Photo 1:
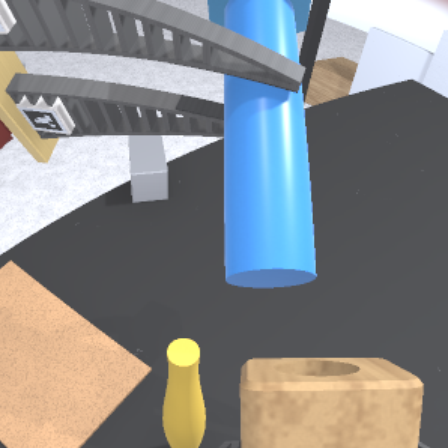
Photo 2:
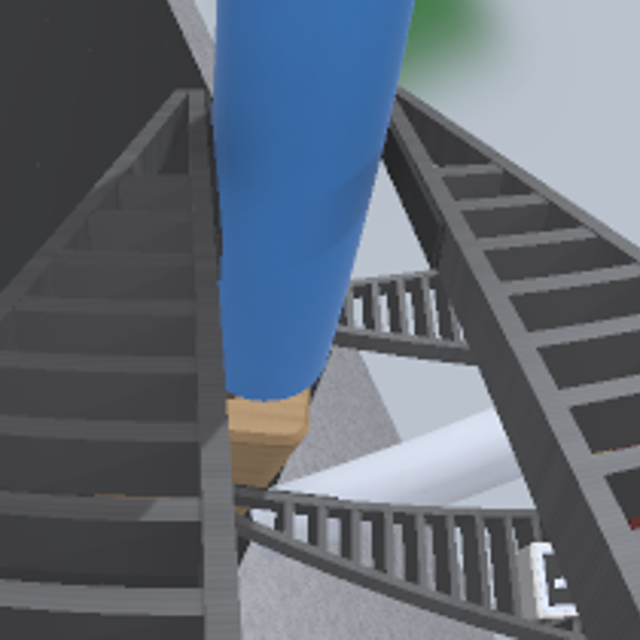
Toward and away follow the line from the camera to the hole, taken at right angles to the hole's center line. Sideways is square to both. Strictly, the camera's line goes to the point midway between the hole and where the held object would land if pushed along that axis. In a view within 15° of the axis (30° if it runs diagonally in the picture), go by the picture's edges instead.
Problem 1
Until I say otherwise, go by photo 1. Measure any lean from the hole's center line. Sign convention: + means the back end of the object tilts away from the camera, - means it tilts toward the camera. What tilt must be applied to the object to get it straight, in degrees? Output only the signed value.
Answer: -10.3

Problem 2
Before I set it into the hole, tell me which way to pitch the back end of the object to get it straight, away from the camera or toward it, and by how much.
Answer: Toward the camera by 10.3°

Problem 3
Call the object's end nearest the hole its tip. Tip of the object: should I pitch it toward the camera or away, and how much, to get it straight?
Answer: Away, 10.3°

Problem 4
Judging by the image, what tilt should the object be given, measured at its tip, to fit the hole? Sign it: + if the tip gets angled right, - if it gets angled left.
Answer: -2.6°

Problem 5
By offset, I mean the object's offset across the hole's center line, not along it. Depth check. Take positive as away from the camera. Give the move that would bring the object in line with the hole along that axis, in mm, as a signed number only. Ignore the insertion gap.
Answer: +3.6

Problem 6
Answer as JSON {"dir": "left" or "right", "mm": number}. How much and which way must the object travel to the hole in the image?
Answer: {"dir": "right", "mm": 10.4}
